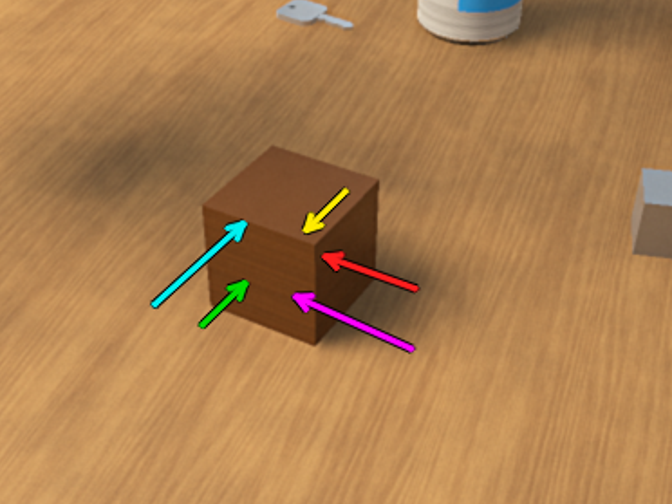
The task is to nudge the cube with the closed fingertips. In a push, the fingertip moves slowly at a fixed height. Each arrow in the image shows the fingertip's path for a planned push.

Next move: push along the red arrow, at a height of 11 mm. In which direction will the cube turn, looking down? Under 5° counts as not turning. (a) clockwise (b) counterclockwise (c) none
b

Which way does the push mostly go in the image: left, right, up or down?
left

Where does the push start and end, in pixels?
From [415, 288] to [325, 256]
